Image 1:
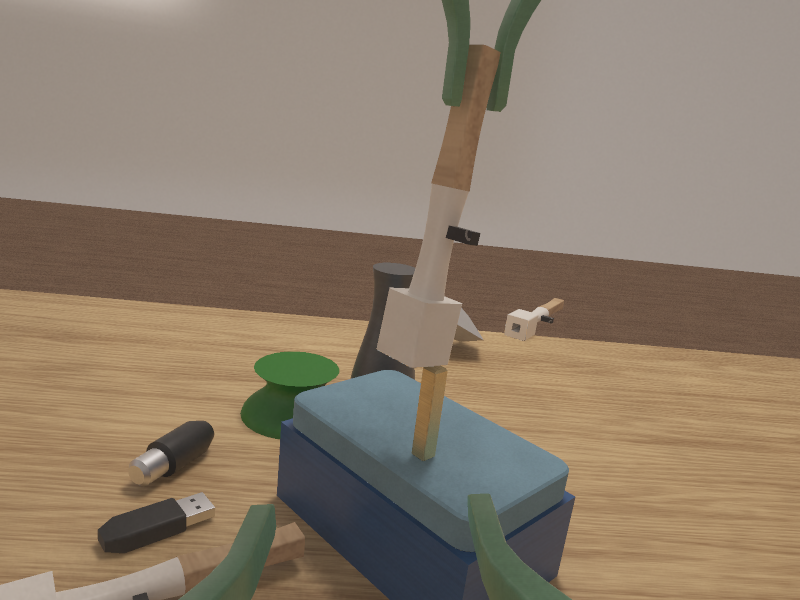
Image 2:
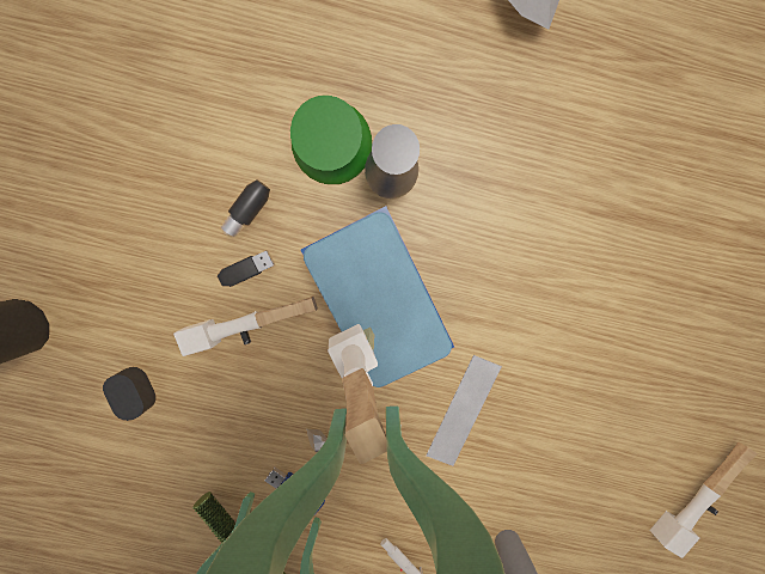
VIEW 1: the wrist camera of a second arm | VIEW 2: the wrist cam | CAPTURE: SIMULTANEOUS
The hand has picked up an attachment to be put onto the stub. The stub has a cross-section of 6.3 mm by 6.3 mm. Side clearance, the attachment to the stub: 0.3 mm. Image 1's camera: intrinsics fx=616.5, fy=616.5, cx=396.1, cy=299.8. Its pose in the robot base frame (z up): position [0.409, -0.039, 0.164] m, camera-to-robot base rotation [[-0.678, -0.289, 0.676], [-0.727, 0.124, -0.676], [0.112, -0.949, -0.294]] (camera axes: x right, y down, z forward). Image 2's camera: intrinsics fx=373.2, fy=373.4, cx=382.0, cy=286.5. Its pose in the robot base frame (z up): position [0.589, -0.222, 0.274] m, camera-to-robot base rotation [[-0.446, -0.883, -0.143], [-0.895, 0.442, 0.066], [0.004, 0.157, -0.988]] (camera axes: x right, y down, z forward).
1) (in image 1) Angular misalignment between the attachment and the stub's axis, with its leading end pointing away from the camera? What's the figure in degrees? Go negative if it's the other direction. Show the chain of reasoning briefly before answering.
If it were straight, the attachment would be seen about 68° from end-on
It's seen about 74° from end-on
Its tail end leans 74 - 68 = 6° away from the camera, so its leading end points towards the camera
Final answer: -6
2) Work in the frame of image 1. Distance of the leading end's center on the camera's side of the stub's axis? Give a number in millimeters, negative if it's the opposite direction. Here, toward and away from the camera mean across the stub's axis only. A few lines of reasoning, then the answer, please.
Image 1: leading end at (412, 357), stub at (435, 367)
Image 2: leading end at (351, 346), stub at (366, 351)
Let g be the gap along the axis, d the offset away from image 1's camera, and s the offset to the right in image 1
s ≈ -8.4 mm
In image 1 it looks 2.1 mm out along the axis: 0.92 g + 0.39 d + 0.01 s = 2.1
In image 2 it looks -1.6 mm out along the axis: 0.32 g - 0.91 d + 0.24 s = -1.6
Solving: g = 2.2 mm, d = 0.3 mm
Final answer: -0.3
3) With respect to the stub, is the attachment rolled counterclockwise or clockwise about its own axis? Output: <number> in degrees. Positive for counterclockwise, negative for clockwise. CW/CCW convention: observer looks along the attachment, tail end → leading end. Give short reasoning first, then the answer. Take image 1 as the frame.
Across its leading end, its midline runs from (394, 348) to (430, 366)
Matched to the stub, that would run from (393, 348) to (431, 366)
So it's rolled about 1° clockwise
Final answer: -1
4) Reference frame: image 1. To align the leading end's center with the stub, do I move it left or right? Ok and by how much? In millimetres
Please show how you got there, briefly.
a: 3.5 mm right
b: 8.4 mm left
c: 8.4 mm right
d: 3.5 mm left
Leading end at (412, 357), stub at (435, 367)
Gap along the axis ≈ 2.2 mm
Pushed straight on, it lands at (411, 363)
Its miss has a component of 24.8 px left
Scale that way ≈ 2.96 px/mm
Offset = 24.8 / 2.96 = 8.4 mm
Final answer: c
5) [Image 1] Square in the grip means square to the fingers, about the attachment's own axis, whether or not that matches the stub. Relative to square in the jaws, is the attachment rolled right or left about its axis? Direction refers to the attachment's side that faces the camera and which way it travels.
right
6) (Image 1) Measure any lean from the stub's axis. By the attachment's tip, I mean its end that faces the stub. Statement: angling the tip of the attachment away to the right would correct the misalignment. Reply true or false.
true
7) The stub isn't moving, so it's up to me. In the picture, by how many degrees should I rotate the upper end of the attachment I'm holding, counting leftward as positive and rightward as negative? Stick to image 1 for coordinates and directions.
5°
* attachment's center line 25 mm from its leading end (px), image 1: (428, 285)
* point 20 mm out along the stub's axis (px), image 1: (443, 311)
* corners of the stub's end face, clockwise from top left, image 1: (425, 365), (435, 362), (446, 368), (435, 371)
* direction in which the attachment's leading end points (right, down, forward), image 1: [-0.21, 0.96, 0.19]
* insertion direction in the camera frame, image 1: [-0.11, 0.95, 0.29]
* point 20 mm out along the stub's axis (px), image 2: (364, 364)
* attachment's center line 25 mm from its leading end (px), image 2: (353, 359)
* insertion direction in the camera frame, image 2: [0.00, -0.16, 0.99]
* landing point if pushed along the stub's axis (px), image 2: (351, 344)
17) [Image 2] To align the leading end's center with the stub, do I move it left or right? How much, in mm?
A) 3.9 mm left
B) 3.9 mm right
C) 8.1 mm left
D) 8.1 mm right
D
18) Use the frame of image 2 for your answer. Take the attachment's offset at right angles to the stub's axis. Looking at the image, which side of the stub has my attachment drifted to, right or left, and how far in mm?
Left, 8.1 mm
